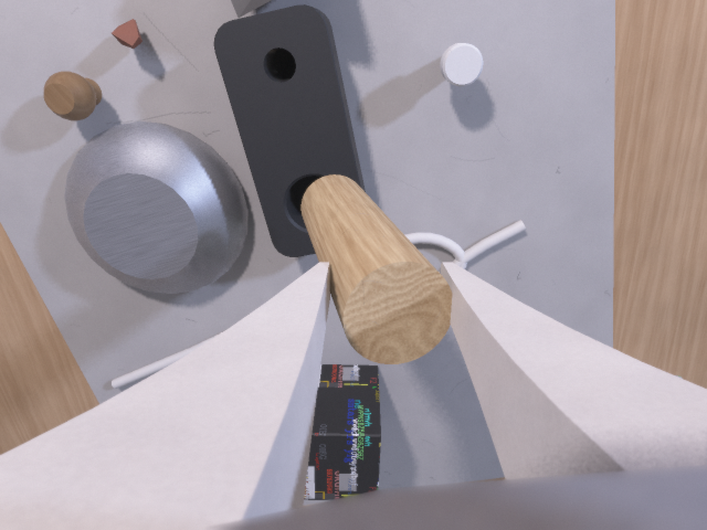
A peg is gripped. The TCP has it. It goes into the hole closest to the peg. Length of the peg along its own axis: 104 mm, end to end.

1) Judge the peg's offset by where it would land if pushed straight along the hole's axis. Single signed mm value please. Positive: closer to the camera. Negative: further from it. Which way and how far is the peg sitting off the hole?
12.4

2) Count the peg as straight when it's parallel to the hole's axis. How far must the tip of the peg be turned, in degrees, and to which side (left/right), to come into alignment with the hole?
11 degrees, right

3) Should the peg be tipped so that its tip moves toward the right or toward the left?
Its tip should move toward the right.

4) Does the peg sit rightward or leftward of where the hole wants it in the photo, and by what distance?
Rightward, 9.1 mm

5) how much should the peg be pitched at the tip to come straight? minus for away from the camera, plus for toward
+6°

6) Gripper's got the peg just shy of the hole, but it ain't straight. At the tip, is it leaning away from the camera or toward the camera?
Away
